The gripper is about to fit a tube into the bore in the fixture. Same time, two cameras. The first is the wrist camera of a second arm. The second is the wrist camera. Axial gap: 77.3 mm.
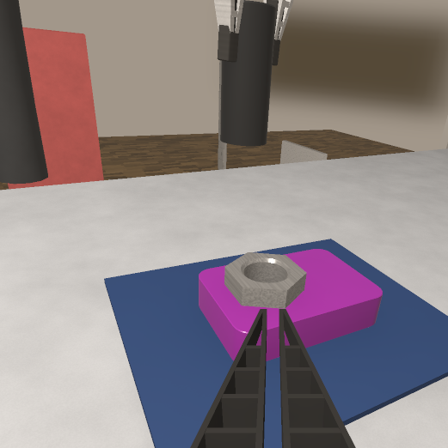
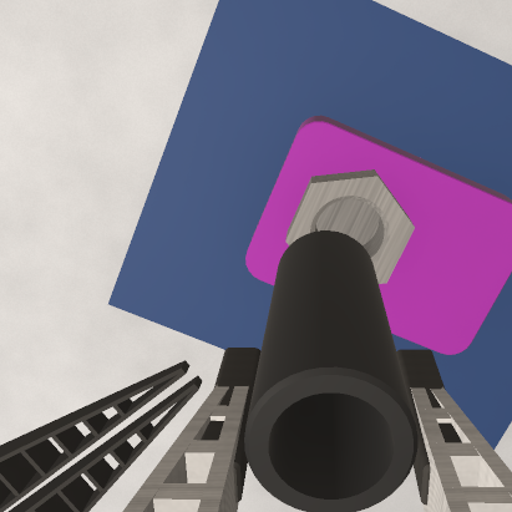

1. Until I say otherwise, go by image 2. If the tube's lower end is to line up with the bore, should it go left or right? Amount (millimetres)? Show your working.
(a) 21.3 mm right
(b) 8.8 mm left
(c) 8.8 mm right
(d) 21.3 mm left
Tip at (325, 277), bore at (349, 234)
Gap along the axis ≈ 77.3 mm
Pushed straight in, it lands at (323, 199)
Its miss has a component of 22.5 px left
Scale that way ≈ 2.55 px/mm
Offset = 22.5 / 2.55 = 8.8 mm
Answer: c

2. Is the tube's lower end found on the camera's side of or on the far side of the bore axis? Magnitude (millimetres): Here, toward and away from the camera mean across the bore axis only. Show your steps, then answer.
Image 2: tip at (325, 277), bore at (349, 234)
Image 1: tip at (243, 141), bore at (265, 269)
Let g be the gap along the axis, d the offset away from image 2's camera, and s the offset to the right in image 2
s ≈ -8.8 mm
In image 2 it looks 9.5 mm out along the axis: 0.32 g + 0.95 d + 0.06 s = 9.5
In image 1 it looks 67.2 mm out along the axis: 0.87 g - 0.24 d + 0.43 s = 67.2
Solving: g = 77.3 mm, d = -15.5 mm
Answer: Camera's side, 15.5 mm
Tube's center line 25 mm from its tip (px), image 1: (245, 90)
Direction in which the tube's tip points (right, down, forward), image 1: [-0.08, 0.89, 0.46]
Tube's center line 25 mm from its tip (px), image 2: (327, 324)
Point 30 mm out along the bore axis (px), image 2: (354, 261)
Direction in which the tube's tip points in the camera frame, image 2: [0.01, -0.26, 0.97]
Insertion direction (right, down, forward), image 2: [0.01, -0.26, 0.97]
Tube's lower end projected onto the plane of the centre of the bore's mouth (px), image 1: (237, 267)
